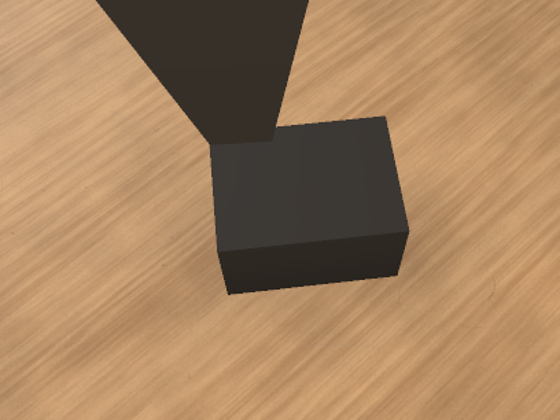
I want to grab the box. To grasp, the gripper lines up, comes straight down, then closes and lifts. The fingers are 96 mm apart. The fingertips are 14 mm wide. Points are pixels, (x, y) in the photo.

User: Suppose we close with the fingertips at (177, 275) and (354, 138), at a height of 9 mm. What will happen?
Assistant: It slips out as the fingers close.
